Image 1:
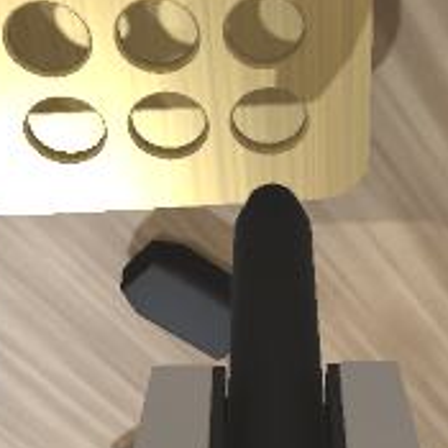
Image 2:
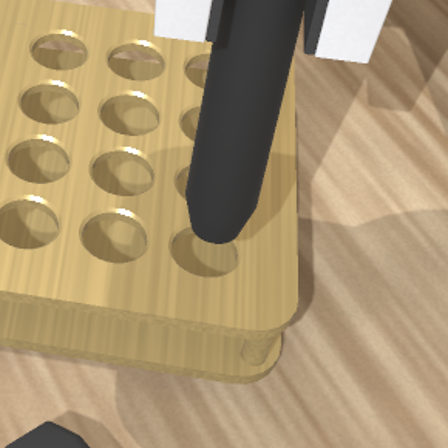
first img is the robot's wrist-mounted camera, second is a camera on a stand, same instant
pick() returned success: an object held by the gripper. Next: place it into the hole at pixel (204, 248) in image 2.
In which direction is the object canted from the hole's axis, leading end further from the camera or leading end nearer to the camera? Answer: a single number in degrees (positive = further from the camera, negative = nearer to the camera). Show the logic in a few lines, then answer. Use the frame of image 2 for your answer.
Leading end at (215, 226)
30 mm back along its center line: (241, 100)
If it were straight, that would be at (246, 110)
The difference has a component of 9.0 px further from the camera
At about 4.05 px/mm, that's 9.0 / 4.05 = 2.2 mm
Its rear end leans asin(2.2 / 30) = 4° that way, so its leading end points nearer to the camera
So: -4
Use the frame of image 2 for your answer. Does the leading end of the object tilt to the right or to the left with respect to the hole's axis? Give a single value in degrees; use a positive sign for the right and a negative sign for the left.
2
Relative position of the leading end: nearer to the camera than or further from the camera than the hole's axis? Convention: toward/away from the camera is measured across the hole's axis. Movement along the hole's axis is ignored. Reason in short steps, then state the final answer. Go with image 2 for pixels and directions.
Image 2: leading end at (215, 226), hole at (204, 248)
Image 1: leading end at (272, 205), hole at (269, 121)
Let g be the gap along the axis, d the offset away from image 2's camera, and s the offset to the right in image 2
s ≈ 0.8 mm
In image 2 it looks 4.4 mm out along the axis: 0.65 g + 0.76 d = 4.4
In image 1 it looks 14.3 mm out along the axis: 0.55 g - 0.83 d + 0.15 s = 14.3
Solving: g = 15.1 mm, d = -7.1 mm
So: Nearer
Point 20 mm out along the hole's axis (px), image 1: (274, 188)
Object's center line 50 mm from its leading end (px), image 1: (276, 412)
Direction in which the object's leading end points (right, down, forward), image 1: [-0.08, -0.56, 0.82]
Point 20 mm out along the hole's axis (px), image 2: (222, 180)
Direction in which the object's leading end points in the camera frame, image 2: [0.00, 0.75, 0.66]
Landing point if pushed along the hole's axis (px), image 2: (201, 276)
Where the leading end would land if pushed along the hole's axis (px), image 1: (269, 155)
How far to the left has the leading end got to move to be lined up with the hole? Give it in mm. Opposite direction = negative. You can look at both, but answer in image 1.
-0.5
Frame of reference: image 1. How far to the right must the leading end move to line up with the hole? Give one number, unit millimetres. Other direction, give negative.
0.5
